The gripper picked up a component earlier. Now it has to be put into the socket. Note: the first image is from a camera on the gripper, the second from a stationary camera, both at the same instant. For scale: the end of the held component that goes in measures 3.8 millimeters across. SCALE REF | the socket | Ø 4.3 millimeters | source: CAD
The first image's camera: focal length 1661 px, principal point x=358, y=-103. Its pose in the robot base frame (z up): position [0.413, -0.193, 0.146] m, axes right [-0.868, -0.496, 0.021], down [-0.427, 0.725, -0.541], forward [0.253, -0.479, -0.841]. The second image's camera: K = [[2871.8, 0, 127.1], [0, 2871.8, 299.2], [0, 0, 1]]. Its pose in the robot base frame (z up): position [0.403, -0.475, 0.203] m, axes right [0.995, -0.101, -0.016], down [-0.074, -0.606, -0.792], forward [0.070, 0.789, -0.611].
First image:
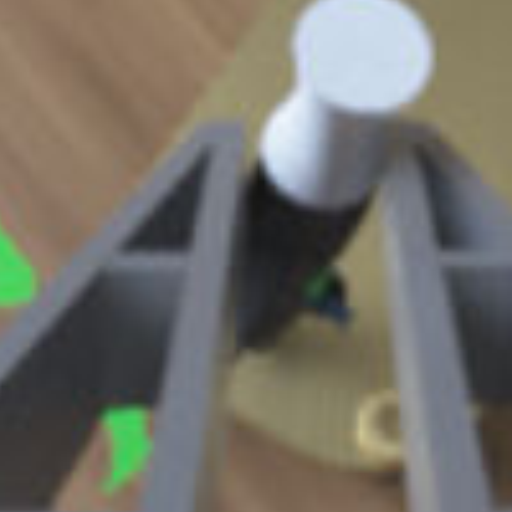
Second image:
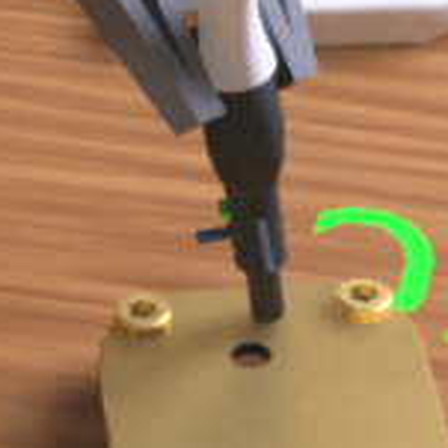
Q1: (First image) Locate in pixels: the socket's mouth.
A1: x=322, y=291

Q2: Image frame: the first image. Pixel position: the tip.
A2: x=257, y=331

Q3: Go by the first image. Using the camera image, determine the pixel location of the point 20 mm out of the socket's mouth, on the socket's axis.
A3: x=322, y=200

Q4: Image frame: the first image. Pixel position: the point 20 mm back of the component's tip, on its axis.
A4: x=291, y=239

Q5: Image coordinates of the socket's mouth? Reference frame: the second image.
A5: x=250, y=355

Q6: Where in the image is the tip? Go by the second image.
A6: x=268, y=312

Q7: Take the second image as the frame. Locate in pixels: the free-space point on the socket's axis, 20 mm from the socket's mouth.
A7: x=252, y=205

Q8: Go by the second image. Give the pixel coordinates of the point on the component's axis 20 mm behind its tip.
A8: x=250, y=177

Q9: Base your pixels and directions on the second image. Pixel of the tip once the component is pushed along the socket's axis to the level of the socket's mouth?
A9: x=268, y=319

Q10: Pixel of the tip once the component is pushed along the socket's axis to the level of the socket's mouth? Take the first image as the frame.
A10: x=257, y=335

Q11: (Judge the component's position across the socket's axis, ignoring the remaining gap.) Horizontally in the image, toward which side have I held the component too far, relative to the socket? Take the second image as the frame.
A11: The right.

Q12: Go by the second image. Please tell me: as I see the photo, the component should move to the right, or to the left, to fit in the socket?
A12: To the left

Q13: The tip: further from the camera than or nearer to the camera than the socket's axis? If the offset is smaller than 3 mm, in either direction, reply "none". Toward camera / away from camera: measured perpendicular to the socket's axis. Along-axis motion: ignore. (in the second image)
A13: further

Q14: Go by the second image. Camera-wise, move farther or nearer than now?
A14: Nearer

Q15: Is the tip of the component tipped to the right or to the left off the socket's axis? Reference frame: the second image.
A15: right

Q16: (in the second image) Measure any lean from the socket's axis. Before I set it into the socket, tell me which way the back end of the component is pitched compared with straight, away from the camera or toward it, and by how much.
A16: Toward the camera by 6.7°

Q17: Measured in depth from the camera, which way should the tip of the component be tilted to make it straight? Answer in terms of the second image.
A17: Toward the camera
